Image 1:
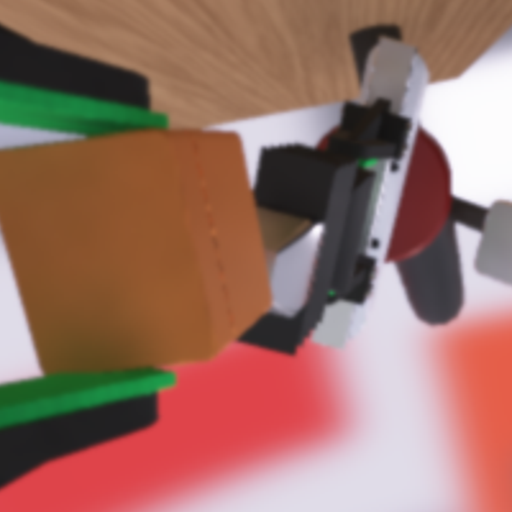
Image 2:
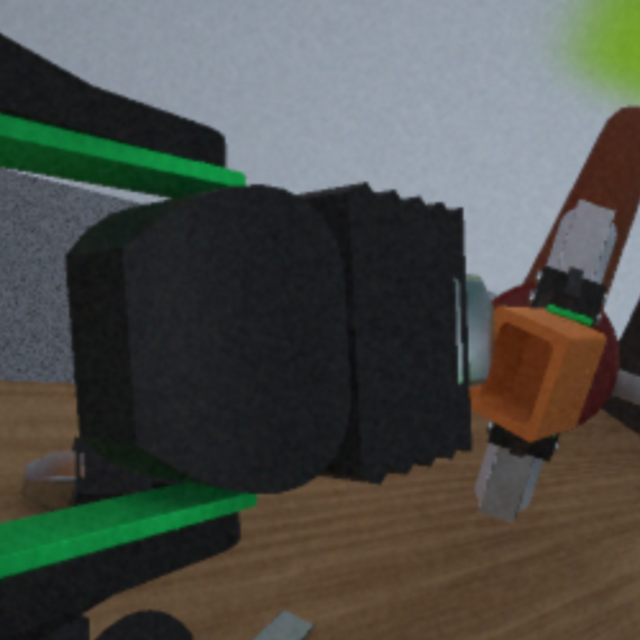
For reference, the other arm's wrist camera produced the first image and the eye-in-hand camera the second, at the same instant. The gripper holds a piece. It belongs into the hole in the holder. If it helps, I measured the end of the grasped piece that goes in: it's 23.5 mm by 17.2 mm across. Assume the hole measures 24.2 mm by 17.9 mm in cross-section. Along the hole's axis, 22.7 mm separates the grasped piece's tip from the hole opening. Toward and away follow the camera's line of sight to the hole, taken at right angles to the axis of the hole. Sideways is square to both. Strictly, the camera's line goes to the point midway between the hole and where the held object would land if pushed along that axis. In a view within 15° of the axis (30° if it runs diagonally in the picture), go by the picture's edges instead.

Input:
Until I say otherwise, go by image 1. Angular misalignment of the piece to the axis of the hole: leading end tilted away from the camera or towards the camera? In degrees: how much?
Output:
Away, 2°

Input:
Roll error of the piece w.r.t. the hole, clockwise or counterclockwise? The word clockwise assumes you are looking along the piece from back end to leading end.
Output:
Counterclockwise
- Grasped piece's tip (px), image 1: (252,272)
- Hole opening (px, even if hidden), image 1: (186,230)
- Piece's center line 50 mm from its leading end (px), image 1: (316,230)
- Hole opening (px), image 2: (514,373)
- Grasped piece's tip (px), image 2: (479,329)
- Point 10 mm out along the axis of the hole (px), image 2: (493,376)
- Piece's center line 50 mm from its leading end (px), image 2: (292,338)
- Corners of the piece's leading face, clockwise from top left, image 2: (464,305), (494,304), (495,354), (465,354)
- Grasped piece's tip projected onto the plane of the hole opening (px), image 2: (531,329)
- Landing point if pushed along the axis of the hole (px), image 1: (207,303)

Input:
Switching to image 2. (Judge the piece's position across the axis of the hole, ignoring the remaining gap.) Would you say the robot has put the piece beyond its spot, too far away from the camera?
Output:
No

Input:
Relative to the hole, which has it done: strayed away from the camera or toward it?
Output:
toward
